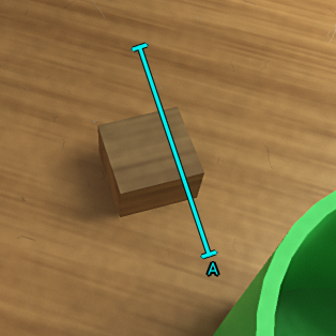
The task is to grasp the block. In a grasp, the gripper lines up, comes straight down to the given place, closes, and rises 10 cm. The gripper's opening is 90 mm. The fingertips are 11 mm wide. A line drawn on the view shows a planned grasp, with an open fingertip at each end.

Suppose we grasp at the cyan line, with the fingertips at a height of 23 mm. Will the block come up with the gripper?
No
